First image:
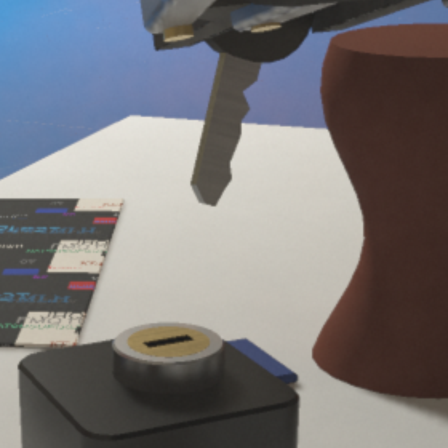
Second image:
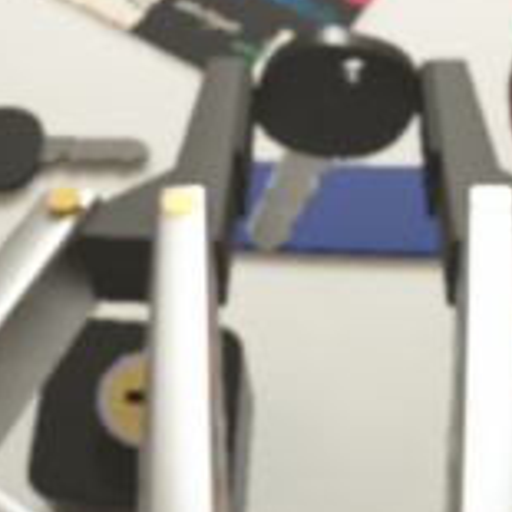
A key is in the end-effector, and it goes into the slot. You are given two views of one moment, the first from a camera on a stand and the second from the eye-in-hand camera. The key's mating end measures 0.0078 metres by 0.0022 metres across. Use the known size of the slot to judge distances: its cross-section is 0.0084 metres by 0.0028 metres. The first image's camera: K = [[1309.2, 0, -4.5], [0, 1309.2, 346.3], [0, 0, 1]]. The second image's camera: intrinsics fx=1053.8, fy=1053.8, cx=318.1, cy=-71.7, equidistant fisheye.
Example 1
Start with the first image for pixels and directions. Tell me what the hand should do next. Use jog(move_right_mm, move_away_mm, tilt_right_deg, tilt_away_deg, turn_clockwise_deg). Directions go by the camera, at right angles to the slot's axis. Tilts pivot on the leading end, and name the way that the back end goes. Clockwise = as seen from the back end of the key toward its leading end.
jog(-6.6, -31.5, -12, -18, 2)

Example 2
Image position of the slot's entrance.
[168, 341]

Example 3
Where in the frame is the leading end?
[207, 204]

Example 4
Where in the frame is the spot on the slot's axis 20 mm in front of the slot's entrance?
[168, 226]

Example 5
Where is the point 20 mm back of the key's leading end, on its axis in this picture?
[232, 97]

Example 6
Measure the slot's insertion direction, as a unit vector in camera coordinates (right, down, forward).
[0.05, 0.93, 0.37]

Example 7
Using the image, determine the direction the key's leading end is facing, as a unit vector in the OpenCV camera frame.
[-0.21, 0.97, 0.10]

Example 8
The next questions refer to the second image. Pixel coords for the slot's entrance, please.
[147, 398]

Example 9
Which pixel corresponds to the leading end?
[264, 245]

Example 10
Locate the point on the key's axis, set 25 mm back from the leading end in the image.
[307, 157]

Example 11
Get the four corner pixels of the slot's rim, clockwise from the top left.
[125, 389], [171, 392], [170, 407], [123, 403]

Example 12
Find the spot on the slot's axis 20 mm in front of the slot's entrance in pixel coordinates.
[129, 358]

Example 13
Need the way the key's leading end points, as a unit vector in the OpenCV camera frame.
[-0.32, 0.77, 0.55]

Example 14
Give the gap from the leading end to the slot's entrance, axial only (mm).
14.6

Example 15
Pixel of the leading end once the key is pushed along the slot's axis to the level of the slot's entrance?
[268, 280]

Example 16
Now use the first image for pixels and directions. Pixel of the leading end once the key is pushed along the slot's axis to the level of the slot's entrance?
[206, 279]
